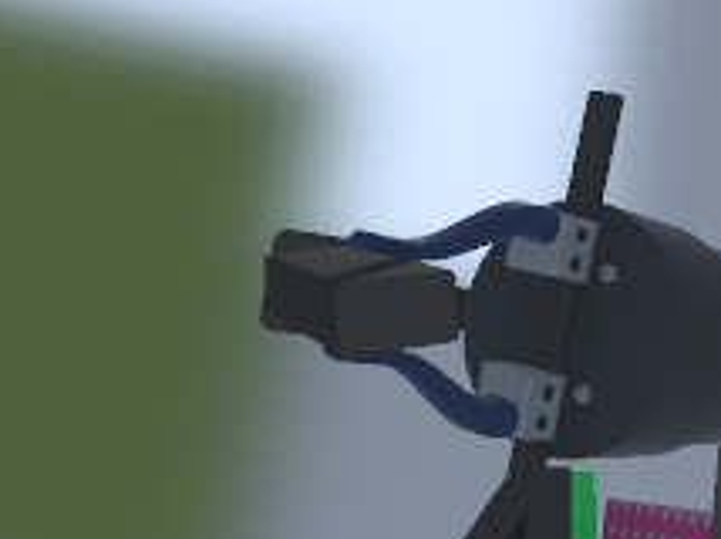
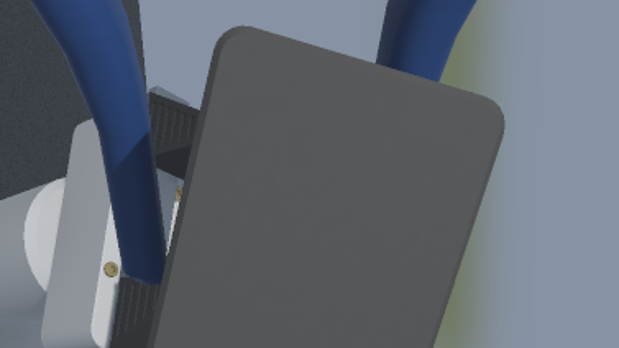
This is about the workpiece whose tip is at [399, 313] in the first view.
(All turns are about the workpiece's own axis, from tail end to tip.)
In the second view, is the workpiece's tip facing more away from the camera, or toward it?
away

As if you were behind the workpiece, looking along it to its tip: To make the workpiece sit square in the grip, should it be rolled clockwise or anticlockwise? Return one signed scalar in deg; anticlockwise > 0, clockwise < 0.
18

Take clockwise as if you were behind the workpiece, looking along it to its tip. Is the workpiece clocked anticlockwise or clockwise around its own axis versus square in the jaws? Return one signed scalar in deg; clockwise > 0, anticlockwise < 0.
18

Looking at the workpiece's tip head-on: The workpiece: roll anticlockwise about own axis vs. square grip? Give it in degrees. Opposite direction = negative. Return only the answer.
18

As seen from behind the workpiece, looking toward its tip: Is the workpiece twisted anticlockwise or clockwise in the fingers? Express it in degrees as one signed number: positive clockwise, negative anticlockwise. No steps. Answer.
18
